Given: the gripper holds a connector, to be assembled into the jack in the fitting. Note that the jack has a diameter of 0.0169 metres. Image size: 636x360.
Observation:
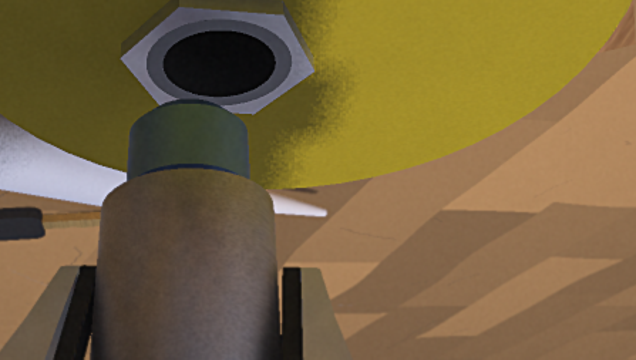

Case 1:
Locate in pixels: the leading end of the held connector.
(189, 121)

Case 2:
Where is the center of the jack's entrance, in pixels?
(219, 65)

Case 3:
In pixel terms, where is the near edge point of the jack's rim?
(220, 30)

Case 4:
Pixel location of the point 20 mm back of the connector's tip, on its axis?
(188, 254)

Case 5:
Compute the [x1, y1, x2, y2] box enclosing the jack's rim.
[162, 30, 275, 96]

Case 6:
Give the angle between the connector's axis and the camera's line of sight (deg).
57.4

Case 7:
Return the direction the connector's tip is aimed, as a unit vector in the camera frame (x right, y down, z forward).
[-0.07, -0.78, 0.63]

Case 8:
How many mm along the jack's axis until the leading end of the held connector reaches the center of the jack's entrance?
10 mm

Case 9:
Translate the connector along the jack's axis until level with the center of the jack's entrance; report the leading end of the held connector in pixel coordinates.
(189, 63)

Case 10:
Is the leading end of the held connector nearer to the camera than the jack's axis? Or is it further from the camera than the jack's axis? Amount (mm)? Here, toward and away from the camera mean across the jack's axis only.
0 mm

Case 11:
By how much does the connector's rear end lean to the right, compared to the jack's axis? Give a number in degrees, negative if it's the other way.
0.0

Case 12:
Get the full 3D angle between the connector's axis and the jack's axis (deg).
0.3

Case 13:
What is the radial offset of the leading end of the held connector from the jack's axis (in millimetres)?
4
